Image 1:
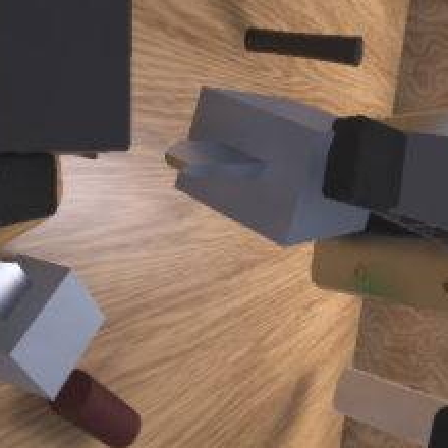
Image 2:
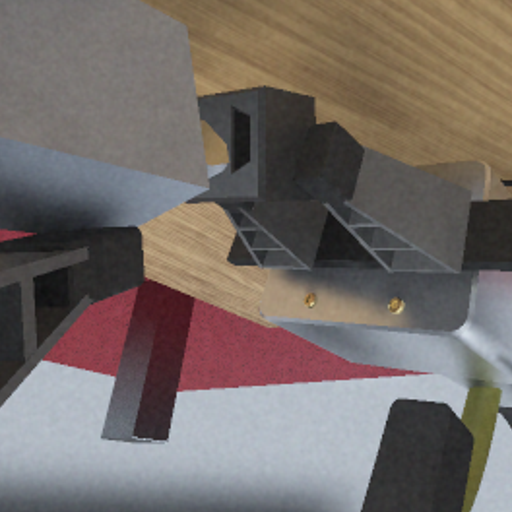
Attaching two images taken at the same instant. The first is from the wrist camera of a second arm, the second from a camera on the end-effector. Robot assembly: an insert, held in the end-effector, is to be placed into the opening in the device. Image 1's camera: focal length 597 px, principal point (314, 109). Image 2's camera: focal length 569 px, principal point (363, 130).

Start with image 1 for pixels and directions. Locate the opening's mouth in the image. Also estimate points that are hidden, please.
(90, 115)
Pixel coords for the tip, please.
(174, 162)
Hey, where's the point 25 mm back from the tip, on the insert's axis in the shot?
(254, 161)
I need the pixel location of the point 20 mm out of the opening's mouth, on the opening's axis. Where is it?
(182, 119)
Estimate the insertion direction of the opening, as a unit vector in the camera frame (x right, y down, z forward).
[-0.68, -0.05, -0.73]
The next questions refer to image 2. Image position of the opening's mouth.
(240, 139)
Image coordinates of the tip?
(224, 155)
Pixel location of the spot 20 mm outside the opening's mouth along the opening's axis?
(175, 132)
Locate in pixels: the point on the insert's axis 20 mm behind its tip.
(148, 131)
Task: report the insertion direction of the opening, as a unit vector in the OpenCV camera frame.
[0.52, 0.09, 0.85]
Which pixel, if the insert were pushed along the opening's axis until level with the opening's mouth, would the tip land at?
(268, 158)
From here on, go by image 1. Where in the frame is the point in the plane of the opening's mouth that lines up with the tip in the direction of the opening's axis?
(104, 164)
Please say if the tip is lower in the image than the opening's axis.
yes
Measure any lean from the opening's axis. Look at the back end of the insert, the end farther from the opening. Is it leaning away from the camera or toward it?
Away
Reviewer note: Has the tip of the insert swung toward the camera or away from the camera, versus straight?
The tip has swung 10° toward the camera.
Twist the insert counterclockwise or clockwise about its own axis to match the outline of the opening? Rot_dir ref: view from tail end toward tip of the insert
clockwise
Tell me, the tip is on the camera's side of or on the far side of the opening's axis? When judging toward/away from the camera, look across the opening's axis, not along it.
camera's side
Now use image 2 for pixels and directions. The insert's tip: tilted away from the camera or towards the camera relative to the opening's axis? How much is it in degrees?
1° towards
